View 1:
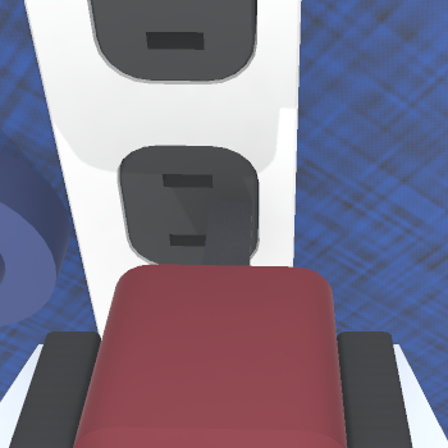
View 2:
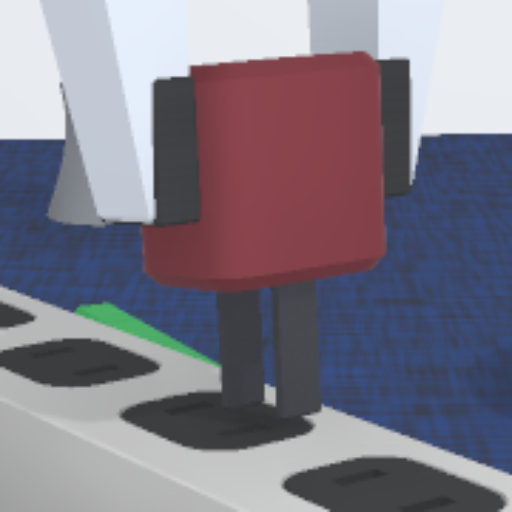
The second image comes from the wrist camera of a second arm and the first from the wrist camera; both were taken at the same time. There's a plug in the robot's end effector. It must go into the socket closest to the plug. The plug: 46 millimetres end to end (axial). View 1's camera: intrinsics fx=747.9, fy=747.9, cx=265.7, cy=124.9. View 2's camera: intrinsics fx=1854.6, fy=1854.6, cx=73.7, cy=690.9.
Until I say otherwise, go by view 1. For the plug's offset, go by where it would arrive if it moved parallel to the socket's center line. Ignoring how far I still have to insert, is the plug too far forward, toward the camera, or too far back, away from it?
It's too far back.
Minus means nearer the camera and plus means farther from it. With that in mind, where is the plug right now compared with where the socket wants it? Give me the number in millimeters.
+3 mm
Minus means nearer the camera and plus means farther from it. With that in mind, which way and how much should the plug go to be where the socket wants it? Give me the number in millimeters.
-3 mm
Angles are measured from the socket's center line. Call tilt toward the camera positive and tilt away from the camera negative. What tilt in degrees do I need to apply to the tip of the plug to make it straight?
+7.4°
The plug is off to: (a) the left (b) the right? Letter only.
b
